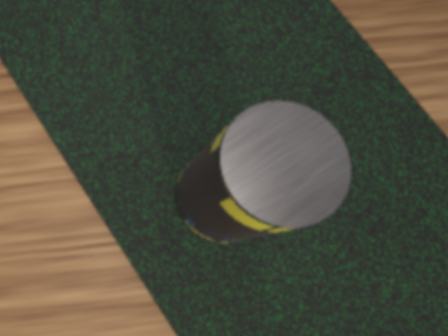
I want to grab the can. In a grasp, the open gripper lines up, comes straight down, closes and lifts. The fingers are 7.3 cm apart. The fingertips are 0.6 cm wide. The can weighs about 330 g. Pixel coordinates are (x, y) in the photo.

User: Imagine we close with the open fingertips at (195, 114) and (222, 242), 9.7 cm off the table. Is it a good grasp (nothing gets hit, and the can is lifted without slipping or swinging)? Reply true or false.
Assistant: false
